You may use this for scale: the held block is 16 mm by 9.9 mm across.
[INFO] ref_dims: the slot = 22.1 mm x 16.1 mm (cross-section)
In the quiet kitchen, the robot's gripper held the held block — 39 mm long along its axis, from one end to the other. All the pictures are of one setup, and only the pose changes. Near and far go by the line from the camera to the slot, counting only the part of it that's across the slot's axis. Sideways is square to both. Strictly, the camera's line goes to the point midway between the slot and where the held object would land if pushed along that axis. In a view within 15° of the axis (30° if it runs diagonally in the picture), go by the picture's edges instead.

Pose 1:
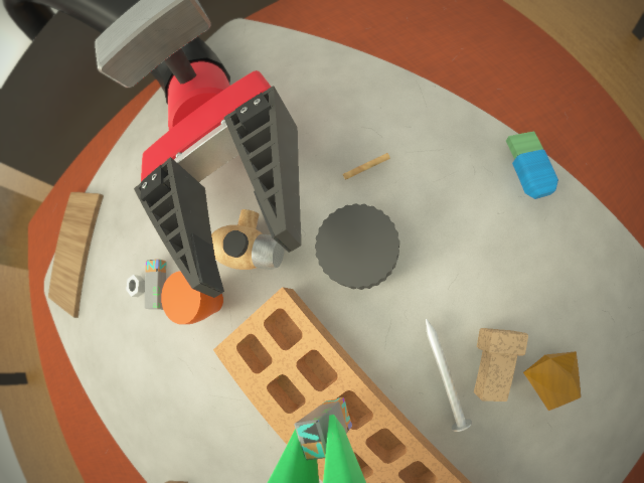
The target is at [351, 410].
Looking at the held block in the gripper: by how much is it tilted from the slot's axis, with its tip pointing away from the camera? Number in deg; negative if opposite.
2

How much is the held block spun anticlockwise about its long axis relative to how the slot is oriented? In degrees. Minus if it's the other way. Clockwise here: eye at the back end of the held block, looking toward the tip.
-24

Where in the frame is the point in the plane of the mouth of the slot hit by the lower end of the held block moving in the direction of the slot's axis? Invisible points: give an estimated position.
[344, 401]

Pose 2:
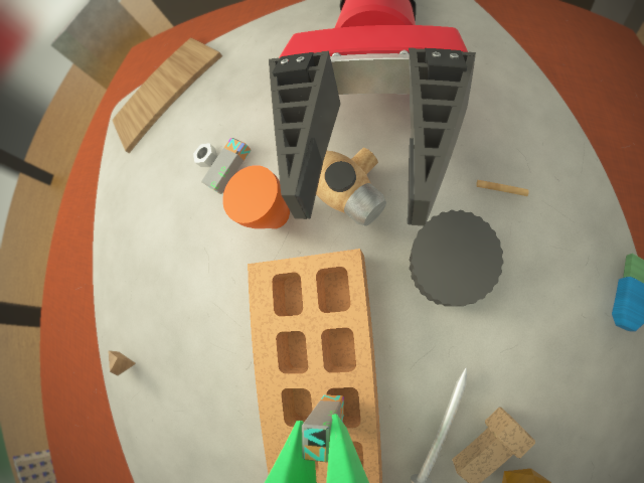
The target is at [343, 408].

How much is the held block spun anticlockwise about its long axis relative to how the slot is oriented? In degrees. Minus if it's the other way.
-5

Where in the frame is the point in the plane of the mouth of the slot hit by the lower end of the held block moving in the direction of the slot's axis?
[334, 407]

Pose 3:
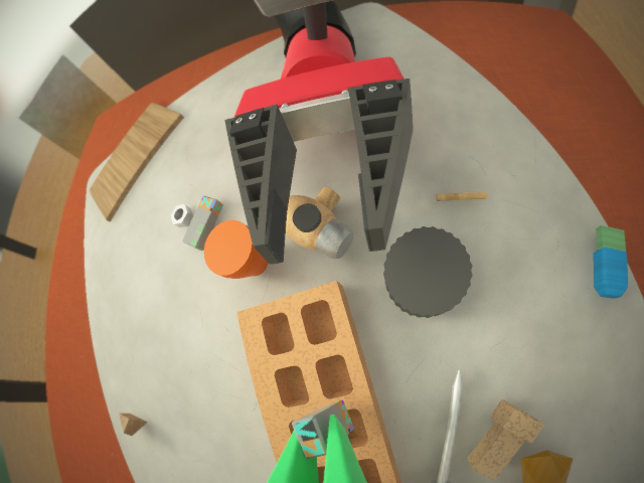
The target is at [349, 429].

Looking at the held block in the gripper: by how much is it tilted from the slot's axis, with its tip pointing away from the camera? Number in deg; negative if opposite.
0

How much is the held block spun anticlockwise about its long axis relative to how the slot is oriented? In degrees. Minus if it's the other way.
6

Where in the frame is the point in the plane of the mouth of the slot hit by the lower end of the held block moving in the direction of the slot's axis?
[343, 412]

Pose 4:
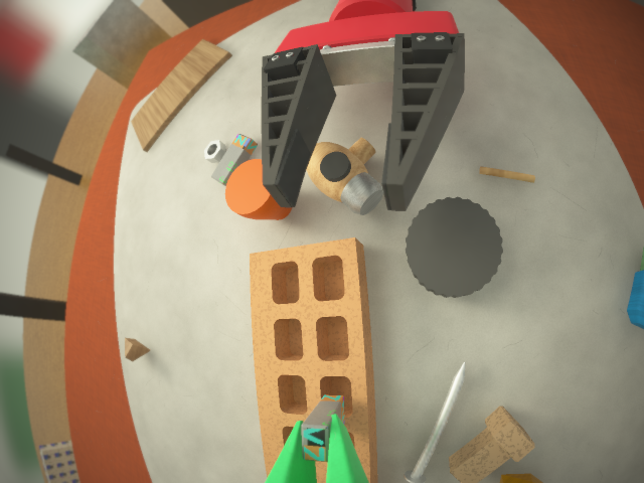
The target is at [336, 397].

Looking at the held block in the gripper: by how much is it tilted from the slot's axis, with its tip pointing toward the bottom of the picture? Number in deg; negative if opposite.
0

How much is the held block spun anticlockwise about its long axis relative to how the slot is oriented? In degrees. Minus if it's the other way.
-3

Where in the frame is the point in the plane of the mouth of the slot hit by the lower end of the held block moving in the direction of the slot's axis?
[336, 407]

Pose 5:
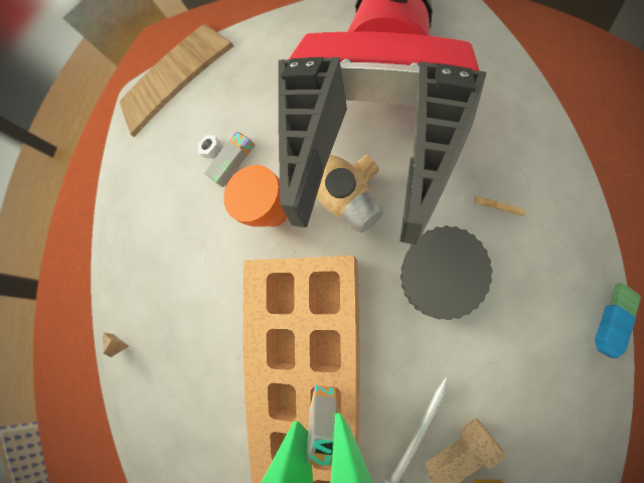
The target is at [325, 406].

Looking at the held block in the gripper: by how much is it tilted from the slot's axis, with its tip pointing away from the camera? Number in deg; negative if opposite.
-6

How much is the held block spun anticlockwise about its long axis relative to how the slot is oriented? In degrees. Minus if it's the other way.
-13

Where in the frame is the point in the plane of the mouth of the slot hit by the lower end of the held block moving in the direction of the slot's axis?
[326, 393]

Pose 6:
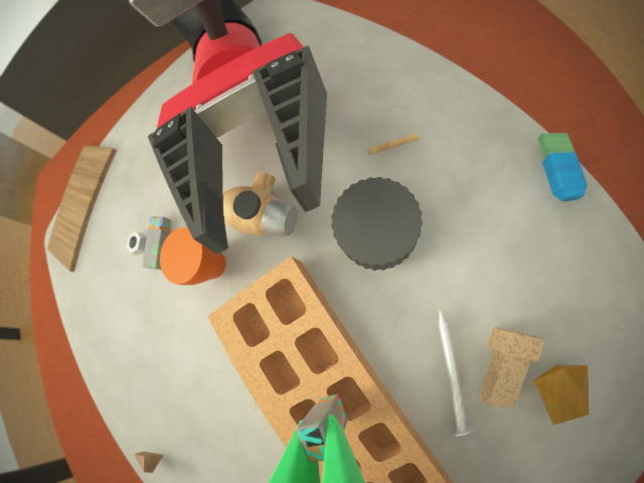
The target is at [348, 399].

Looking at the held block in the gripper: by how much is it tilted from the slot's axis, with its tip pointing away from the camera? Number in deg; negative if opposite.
0

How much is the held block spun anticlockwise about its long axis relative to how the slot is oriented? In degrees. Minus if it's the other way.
-17

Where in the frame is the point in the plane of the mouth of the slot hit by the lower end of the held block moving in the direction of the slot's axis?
[336, 405]

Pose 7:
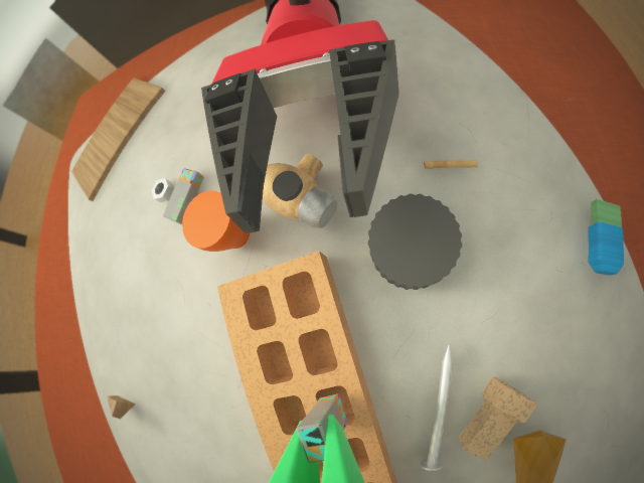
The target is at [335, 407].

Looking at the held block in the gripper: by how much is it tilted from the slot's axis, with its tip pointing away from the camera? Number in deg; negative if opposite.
0

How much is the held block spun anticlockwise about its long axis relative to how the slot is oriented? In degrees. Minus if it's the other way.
0

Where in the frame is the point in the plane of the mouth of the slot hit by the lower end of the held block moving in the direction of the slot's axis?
[335, 407]

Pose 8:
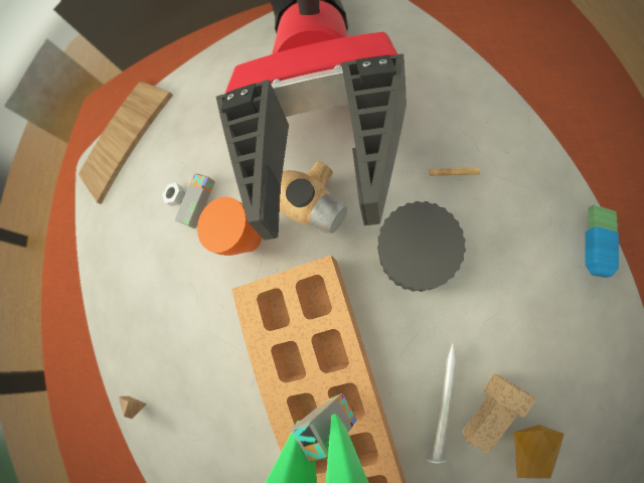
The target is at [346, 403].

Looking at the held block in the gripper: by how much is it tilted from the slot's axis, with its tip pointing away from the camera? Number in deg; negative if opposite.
-3

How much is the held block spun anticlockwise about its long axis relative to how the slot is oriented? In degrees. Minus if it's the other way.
11

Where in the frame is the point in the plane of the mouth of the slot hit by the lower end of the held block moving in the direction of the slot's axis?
[345, 401]
